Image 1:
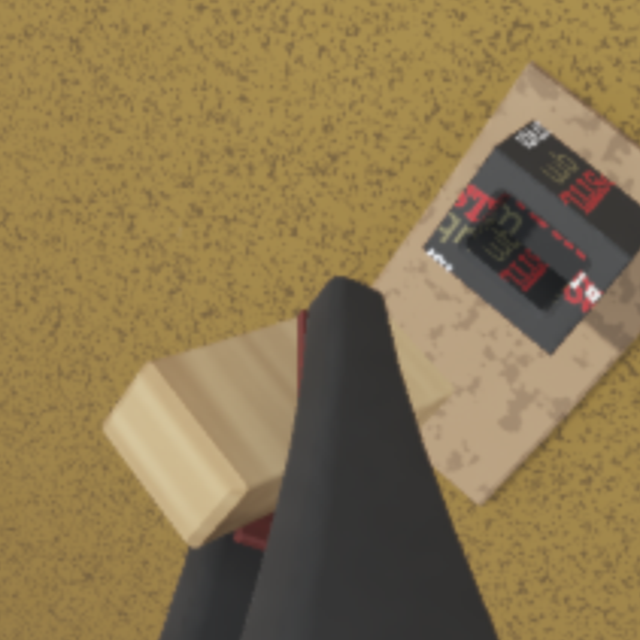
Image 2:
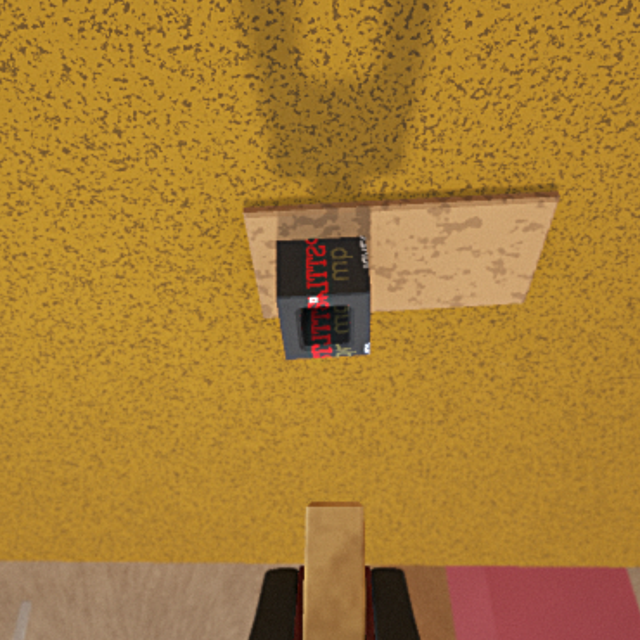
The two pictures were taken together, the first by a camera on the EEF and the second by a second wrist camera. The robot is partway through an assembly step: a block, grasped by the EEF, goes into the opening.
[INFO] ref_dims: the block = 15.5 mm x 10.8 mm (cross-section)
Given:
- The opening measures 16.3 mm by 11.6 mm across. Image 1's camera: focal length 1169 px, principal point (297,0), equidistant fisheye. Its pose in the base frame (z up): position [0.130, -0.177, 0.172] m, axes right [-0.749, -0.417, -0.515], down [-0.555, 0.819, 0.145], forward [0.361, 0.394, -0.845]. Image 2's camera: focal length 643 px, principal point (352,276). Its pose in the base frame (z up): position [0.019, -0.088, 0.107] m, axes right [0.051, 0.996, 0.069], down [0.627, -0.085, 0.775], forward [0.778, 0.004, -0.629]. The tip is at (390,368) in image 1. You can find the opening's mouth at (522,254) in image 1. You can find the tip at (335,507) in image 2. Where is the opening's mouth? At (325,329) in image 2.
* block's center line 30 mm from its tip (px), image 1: (218,438)
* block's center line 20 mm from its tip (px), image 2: (334,623)
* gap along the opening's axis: 42 mm
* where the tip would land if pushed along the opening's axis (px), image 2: (326,331)
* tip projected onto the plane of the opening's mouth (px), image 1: (518,251)
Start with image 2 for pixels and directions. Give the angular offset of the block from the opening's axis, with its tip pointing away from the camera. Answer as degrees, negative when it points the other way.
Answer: -11
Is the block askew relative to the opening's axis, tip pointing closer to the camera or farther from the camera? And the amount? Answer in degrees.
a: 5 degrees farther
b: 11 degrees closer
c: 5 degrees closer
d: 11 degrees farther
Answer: b
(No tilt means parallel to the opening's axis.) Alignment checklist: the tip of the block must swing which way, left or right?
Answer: left
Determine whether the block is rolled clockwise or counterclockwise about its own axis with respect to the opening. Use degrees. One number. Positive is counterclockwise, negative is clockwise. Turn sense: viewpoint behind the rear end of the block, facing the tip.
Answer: -1
